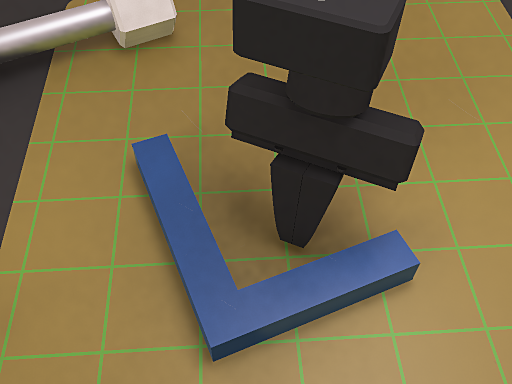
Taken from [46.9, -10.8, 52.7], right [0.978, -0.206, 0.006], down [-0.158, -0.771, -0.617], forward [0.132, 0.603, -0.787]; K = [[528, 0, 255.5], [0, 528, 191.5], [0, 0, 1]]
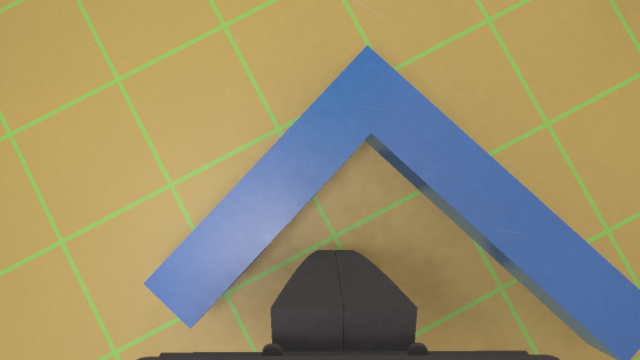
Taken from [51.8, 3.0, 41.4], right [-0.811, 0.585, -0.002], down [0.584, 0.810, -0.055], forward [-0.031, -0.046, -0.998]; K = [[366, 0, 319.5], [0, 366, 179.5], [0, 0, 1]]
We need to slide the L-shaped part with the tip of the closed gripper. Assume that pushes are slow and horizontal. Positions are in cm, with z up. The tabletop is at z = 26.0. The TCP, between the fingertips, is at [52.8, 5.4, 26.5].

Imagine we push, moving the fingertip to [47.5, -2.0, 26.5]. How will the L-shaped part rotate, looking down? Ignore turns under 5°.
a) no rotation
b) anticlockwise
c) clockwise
c

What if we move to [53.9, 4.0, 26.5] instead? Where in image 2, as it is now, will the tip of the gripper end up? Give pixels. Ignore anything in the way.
[294, 251]

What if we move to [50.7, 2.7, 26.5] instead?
[337, 179]
